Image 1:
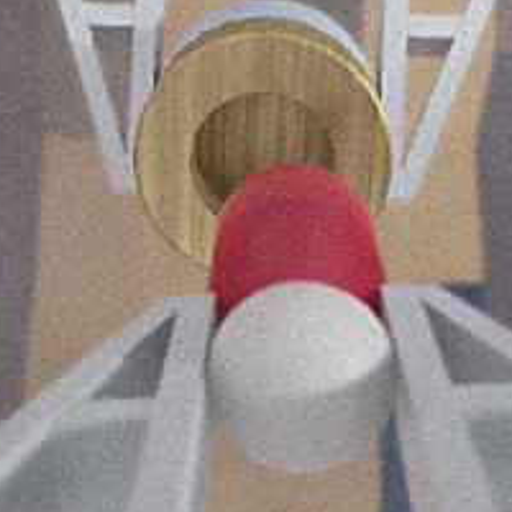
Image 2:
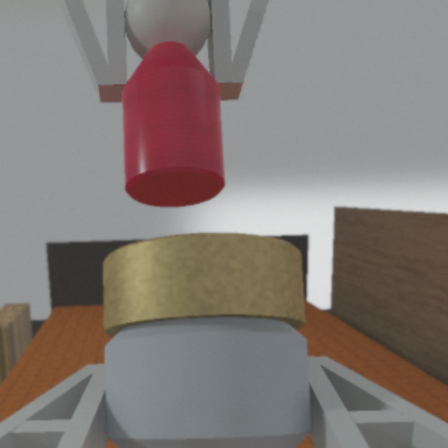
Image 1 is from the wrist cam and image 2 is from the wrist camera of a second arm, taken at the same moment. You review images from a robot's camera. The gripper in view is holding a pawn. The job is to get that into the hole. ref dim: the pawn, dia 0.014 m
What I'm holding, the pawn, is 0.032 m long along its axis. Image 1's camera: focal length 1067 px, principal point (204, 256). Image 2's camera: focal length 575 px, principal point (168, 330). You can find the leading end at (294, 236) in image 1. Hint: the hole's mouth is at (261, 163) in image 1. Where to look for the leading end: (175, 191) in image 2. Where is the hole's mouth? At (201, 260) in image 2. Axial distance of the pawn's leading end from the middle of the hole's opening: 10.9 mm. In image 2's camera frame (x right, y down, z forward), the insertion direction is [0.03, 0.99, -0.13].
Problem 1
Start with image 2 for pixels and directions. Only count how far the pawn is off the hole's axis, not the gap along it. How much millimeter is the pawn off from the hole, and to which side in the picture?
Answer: 3.2 mm to the left

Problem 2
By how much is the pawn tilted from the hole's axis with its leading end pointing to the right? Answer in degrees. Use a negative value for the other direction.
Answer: 1

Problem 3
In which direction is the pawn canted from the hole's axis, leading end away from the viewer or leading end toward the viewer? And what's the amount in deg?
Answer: 0°

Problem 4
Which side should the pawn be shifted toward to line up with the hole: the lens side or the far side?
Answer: the lens side

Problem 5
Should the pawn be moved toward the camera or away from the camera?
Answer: toward the camera

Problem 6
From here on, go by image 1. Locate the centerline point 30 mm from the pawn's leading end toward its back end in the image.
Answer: (303, 408)

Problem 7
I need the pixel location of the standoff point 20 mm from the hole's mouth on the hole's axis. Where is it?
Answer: (256, 235)

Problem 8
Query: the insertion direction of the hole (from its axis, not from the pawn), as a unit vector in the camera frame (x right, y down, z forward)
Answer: [0.07, -0.37, 0.93]

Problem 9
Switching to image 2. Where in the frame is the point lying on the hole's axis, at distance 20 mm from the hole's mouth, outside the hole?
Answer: (195, 115)

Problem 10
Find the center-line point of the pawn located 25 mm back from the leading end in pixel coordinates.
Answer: (167, 26)

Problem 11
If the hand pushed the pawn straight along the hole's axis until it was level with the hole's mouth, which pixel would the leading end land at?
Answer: (177, 267)

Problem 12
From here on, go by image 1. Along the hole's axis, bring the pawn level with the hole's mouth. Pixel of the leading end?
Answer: (293, 197)
